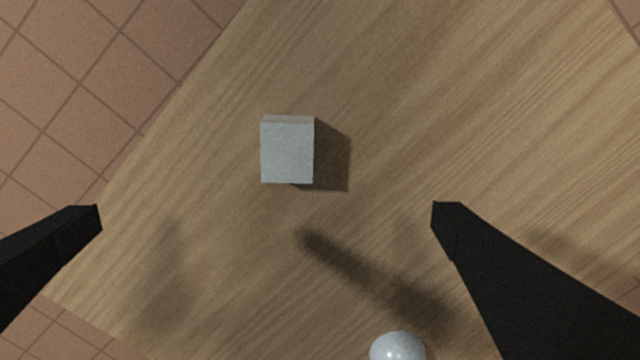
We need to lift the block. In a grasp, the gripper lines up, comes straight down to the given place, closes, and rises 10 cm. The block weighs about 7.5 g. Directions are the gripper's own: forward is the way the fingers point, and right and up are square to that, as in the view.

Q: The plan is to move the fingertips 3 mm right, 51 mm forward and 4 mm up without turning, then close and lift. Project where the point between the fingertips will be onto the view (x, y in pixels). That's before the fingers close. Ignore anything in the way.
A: [286, 153]

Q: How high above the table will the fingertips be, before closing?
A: 9 mm

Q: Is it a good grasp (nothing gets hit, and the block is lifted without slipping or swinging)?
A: Yes
